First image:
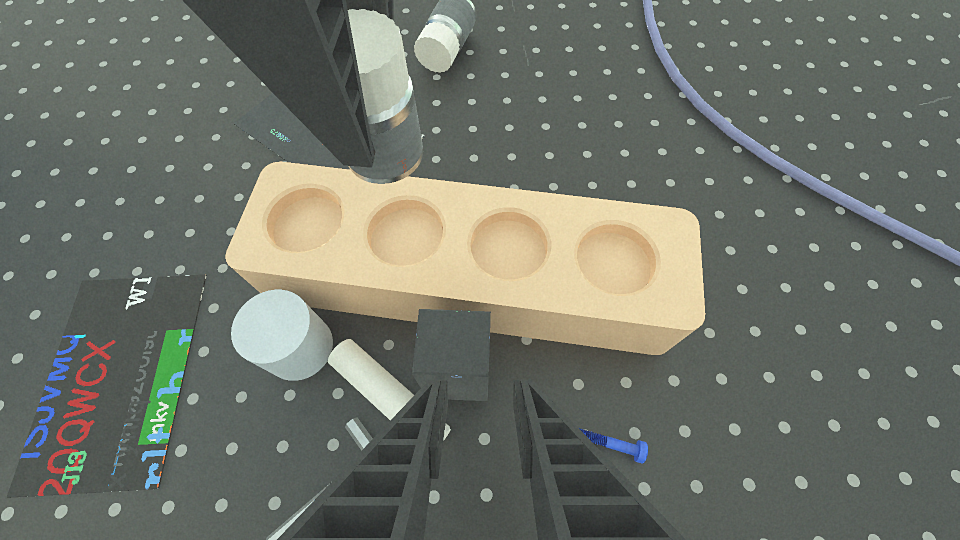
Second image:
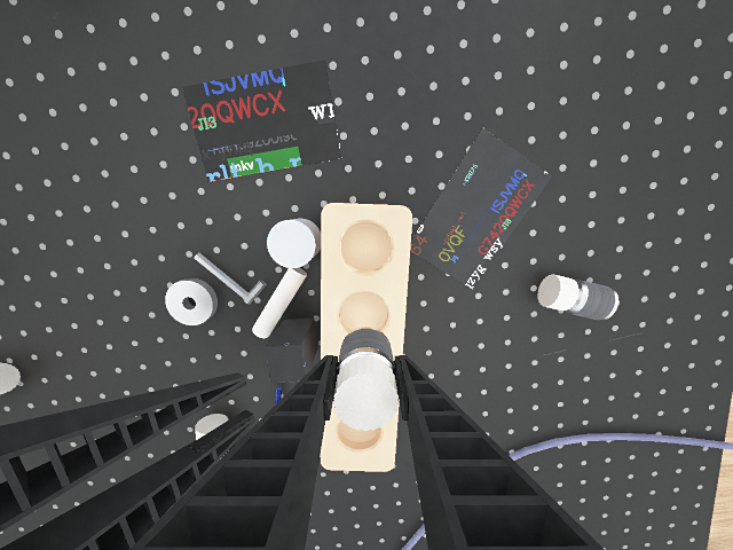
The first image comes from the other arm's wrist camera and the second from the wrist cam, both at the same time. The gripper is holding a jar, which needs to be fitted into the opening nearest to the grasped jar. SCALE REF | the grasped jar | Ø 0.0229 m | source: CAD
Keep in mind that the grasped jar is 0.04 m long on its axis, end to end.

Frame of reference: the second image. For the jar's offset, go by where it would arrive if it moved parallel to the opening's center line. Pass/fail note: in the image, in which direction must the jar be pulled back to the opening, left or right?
Left
